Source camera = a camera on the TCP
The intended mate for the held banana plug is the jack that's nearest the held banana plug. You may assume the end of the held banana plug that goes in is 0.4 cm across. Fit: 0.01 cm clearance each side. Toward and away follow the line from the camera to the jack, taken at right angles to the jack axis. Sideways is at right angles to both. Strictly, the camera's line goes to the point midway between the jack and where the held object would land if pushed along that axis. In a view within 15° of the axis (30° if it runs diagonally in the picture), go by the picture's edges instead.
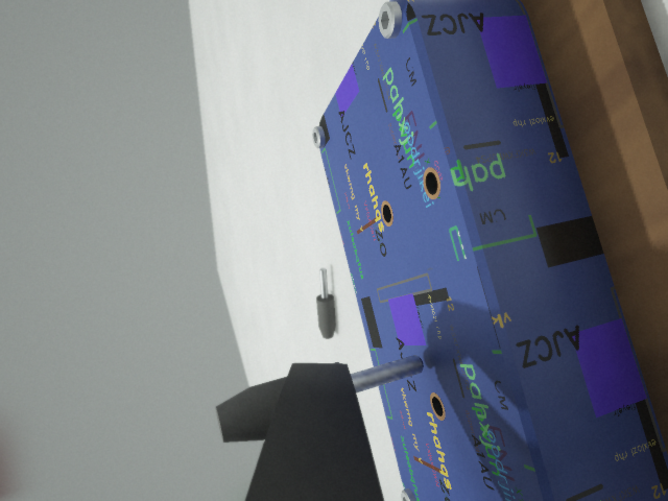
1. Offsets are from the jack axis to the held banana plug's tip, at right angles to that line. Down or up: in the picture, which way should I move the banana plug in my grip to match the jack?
down
